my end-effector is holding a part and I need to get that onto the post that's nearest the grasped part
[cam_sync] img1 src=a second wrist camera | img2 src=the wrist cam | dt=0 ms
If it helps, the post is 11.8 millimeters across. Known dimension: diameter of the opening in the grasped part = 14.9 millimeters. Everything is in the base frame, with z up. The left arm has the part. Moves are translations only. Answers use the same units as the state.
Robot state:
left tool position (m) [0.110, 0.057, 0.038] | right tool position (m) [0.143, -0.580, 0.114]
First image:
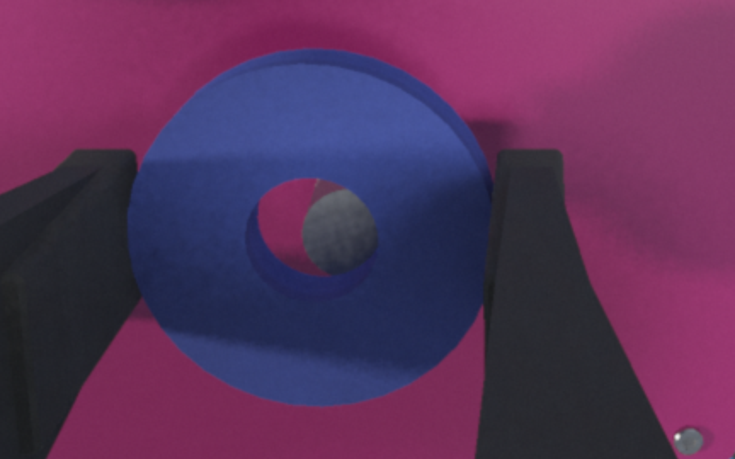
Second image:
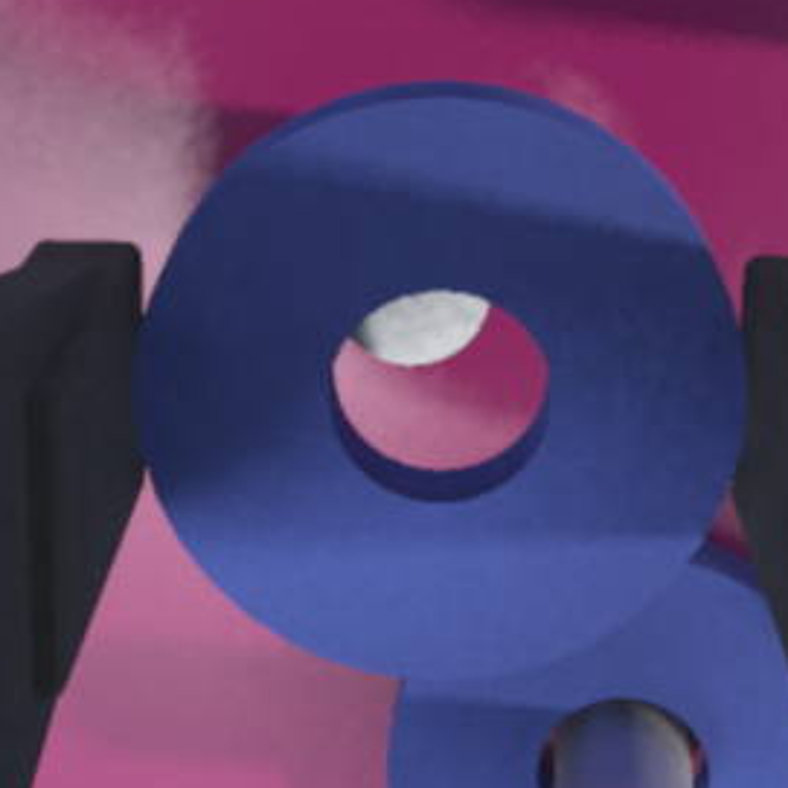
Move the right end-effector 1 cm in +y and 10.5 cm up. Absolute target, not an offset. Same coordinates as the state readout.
[0.143, -0.570, 0.219]
